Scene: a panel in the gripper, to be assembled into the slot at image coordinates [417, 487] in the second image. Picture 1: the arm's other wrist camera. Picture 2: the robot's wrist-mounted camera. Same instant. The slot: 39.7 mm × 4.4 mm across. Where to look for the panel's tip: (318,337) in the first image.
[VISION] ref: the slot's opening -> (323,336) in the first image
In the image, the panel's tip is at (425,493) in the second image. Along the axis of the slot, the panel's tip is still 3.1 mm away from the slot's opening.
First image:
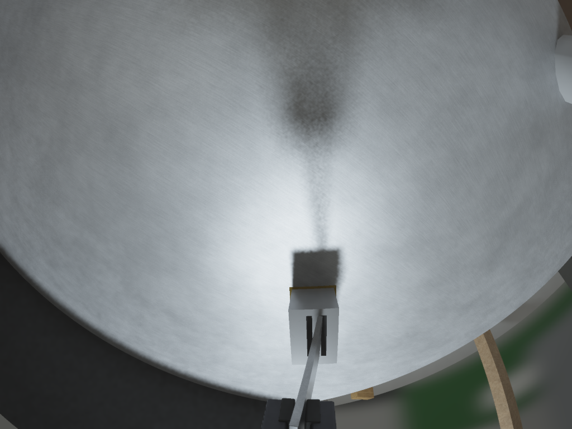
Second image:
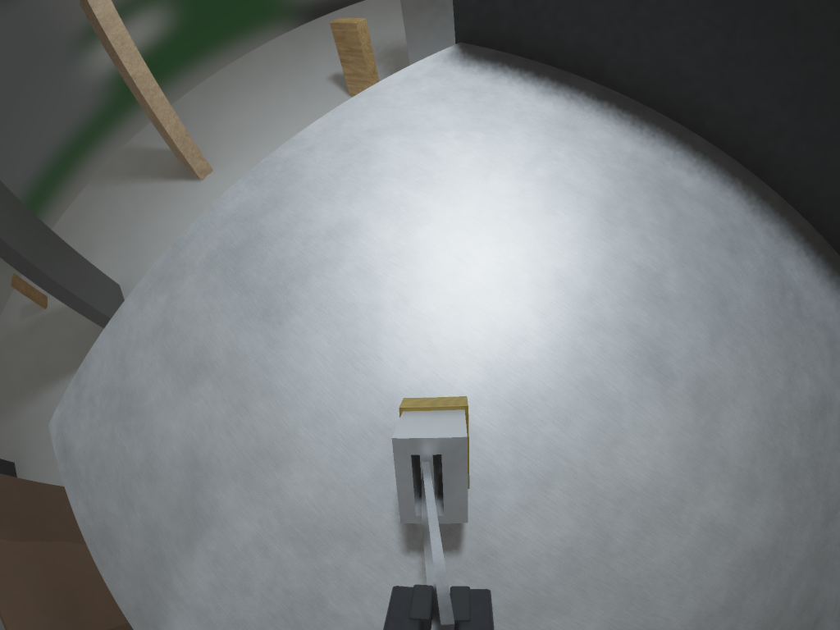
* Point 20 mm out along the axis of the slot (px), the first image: (325,352)
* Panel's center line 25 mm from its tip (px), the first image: (314,357)

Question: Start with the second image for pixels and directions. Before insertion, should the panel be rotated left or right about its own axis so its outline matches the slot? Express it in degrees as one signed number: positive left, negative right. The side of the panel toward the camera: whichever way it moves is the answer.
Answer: 3
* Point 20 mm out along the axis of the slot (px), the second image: (413,509)
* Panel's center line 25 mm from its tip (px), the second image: (428,522)
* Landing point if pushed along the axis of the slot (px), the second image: (425,489)
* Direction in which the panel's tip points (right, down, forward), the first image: [0.22, -0.08, 0.97]
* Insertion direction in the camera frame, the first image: [0.08, -0.08, 0.99]

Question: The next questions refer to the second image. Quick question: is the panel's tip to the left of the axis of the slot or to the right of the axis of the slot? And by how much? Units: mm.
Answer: 4.3 mm right

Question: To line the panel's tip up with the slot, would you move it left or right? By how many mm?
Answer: 4.3 mm left

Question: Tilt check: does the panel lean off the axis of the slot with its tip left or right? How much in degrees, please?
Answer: 8 deg left
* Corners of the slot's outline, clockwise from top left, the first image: (320,315), (326,315), (326,355), (320,355)
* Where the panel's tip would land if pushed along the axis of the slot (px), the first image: (318,335)

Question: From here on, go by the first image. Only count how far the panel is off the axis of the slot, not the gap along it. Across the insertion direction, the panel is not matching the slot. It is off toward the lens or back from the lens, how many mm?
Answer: Toward the lens, 2.0 mm.

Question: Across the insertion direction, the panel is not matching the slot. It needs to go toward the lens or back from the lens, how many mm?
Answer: Back from the lens, 2.0 mm.
